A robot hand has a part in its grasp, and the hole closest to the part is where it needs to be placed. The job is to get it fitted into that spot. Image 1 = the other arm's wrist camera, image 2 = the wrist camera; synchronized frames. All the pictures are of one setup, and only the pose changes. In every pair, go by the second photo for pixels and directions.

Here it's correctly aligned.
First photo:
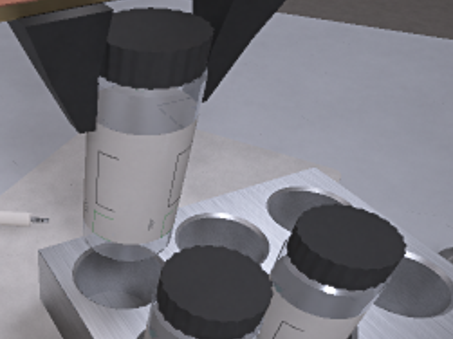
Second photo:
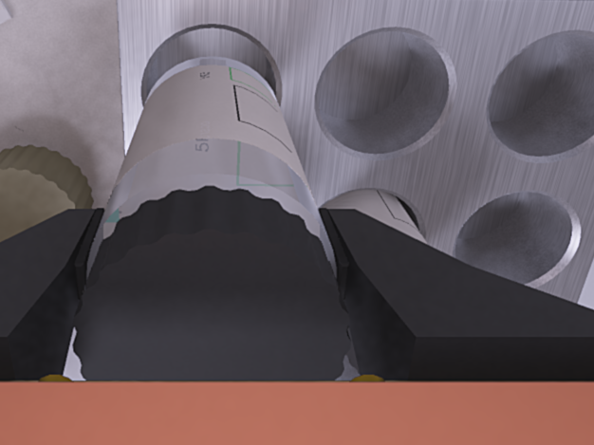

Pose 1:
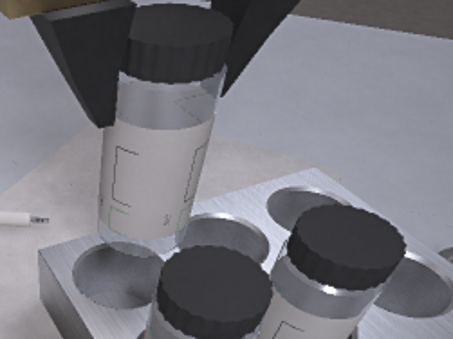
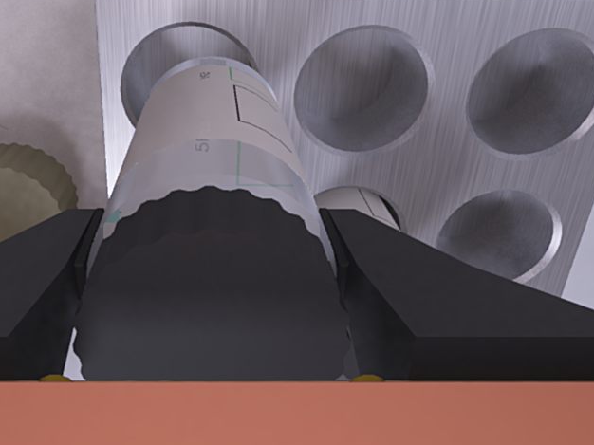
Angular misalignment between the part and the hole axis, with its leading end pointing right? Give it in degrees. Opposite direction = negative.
0

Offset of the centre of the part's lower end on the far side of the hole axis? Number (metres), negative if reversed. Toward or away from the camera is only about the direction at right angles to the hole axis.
0.000

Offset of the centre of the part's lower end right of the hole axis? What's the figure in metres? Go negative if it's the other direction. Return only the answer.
0.008

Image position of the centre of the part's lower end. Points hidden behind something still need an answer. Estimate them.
(211, 120)

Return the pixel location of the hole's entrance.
(190, 92)

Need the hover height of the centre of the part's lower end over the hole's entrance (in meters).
0.028 m
